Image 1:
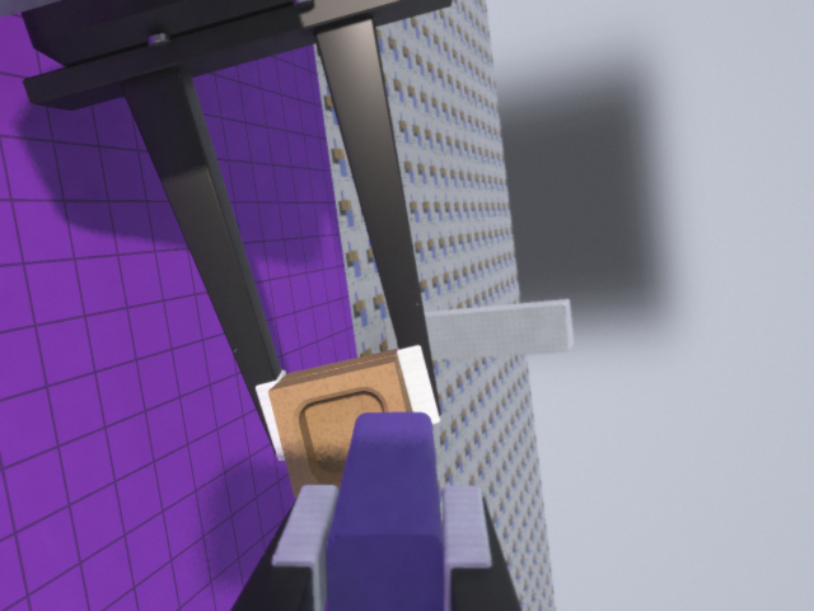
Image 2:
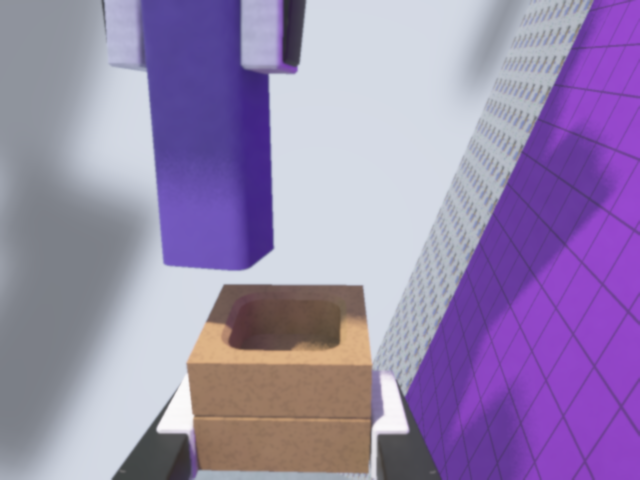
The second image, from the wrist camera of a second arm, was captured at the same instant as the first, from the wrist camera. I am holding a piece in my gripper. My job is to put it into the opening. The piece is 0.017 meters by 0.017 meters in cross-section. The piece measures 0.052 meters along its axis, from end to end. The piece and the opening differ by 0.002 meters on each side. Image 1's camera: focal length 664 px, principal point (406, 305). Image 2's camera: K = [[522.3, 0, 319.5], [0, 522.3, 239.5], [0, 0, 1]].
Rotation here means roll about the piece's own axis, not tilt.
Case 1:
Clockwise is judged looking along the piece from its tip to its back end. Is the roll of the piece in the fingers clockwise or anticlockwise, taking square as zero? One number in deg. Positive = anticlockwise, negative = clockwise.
0
